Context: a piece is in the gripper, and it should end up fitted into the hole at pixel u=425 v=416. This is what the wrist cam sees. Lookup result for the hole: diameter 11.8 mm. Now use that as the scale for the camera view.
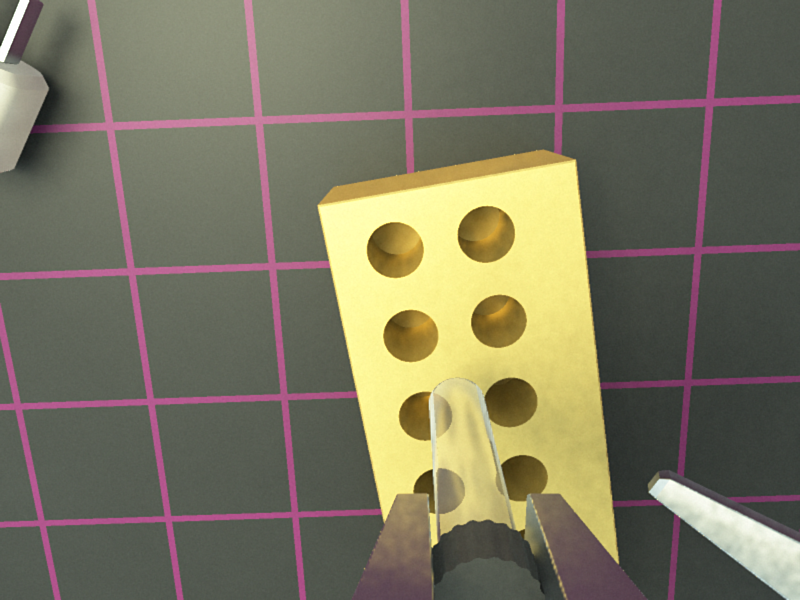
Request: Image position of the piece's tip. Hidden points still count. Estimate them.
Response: (456, 401)

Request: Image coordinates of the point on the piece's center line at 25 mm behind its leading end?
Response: (467, 470)

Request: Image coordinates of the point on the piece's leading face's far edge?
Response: (459, 423)

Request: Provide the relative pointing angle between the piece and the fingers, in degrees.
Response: 1

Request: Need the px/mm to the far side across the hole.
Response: 4.2

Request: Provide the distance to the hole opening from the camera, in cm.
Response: 15.2 cm

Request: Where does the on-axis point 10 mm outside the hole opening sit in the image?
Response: (426, 437)

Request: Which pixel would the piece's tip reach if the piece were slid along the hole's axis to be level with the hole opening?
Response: (450, 365)

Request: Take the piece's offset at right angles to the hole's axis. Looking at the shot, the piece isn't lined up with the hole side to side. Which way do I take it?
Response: Left

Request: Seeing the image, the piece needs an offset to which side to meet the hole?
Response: The left

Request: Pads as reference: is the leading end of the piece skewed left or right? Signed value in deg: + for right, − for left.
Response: 1

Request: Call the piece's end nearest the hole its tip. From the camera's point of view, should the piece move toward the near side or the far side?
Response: Toward the far side.

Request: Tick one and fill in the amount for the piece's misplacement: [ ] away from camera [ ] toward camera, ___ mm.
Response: Toward camera, 11.2 mm

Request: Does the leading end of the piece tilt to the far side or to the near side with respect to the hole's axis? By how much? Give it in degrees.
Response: 1° to the near side
